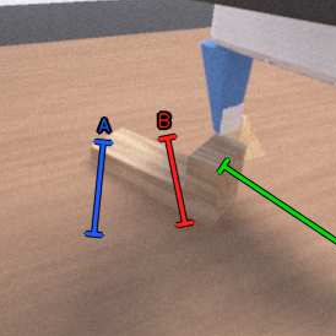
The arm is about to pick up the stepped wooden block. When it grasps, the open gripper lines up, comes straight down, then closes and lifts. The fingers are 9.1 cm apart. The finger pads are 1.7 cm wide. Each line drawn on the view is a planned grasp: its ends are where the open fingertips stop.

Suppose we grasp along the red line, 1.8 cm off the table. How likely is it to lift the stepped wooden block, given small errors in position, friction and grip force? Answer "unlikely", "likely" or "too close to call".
unlikely
